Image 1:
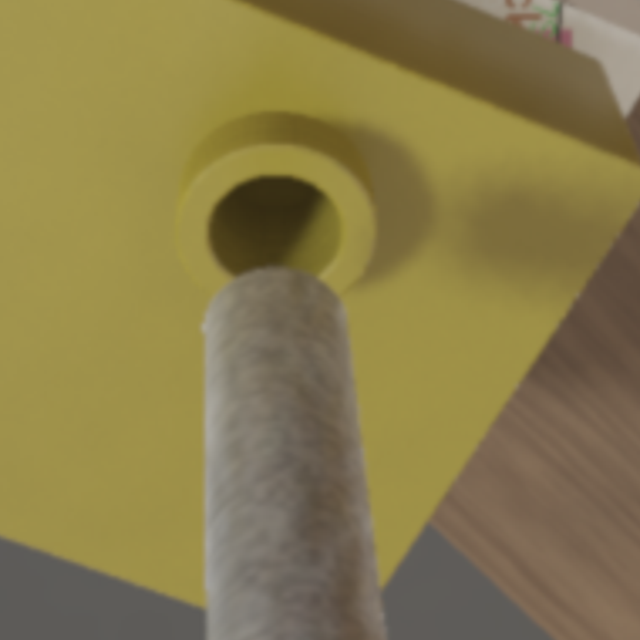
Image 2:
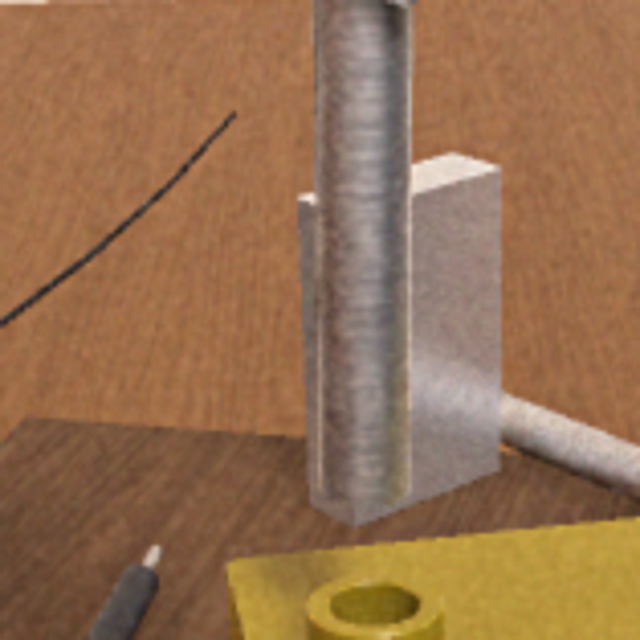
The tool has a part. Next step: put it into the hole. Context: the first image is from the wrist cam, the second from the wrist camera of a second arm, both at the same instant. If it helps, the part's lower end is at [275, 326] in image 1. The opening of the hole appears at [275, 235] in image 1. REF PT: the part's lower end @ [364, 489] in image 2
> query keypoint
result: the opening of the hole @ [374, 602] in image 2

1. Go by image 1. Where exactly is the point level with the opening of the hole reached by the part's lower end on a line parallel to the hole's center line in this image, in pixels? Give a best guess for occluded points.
[274, 224]
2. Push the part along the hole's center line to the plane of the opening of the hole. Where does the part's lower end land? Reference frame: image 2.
[367, 605]
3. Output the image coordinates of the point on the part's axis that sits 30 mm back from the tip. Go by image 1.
[288, 530]
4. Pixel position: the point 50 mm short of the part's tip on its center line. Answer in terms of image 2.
[363, 173]
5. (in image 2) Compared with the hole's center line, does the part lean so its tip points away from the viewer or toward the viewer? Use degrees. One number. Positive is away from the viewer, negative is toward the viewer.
-3
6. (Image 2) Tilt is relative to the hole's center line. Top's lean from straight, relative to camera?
3° away from the camera.
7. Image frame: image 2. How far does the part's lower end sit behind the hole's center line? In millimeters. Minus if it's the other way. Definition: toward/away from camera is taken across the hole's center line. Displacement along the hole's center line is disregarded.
-1
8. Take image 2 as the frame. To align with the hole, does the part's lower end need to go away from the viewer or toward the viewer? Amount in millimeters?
Away, 1 mm
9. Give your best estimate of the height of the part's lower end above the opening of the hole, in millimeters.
21 mm
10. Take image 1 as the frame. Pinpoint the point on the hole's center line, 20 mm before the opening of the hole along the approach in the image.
[276, 334]
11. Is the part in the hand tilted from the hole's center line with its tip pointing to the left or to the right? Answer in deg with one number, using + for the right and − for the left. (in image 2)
-1
